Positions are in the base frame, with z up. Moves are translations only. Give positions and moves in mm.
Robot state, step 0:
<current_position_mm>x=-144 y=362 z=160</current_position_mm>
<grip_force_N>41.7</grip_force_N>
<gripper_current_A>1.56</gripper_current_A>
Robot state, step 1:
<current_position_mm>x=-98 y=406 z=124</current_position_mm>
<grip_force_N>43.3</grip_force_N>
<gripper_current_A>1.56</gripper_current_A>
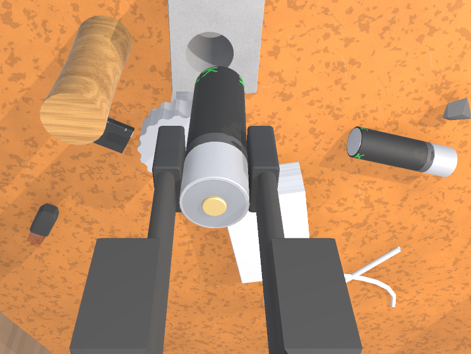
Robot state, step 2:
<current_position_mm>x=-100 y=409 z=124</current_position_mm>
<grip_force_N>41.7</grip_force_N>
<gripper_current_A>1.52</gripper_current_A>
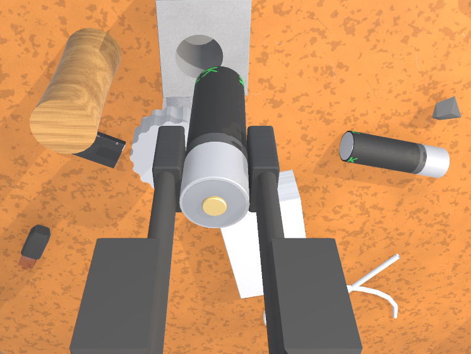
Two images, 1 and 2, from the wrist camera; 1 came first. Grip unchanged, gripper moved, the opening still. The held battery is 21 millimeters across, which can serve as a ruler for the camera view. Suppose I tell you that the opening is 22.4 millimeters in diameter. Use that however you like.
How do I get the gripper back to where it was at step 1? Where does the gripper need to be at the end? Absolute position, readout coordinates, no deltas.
x=-98 y=406 z=124
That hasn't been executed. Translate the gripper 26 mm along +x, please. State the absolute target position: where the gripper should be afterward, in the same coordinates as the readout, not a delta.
x=-74 y=409 z=124
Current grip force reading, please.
41.7 N
